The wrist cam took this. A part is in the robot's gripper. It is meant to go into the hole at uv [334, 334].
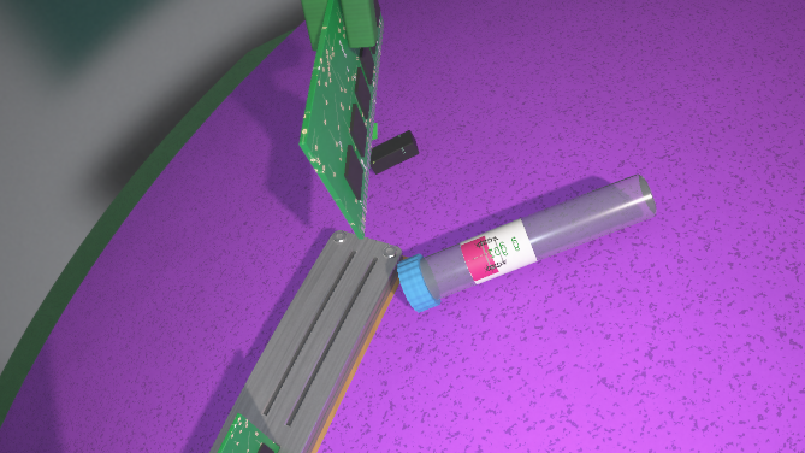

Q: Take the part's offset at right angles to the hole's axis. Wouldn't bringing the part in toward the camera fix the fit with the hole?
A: Yes

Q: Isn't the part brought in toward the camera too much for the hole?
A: No

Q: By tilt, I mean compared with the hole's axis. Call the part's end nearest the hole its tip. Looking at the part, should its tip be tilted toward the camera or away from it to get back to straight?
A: toward

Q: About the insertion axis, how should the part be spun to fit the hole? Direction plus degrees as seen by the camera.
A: CW 19°

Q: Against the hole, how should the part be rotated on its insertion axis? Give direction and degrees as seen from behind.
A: Clockwise 19°

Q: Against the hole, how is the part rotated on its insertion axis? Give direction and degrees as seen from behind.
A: Anticlockwise 19°

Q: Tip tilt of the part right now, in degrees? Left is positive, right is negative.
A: -9°

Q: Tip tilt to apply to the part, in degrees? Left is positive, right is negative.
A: +9°

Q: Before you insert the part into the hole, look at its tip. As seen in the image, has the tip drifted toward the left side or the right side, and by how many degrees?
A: The right side, 9 degrees

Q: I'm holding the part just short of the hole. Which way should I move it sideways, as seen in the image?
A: Left.

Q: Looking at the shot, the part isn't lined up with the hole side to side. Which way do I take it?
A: Left

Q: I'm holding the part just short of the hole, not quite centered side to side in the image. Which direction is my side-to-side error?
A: Rightward.
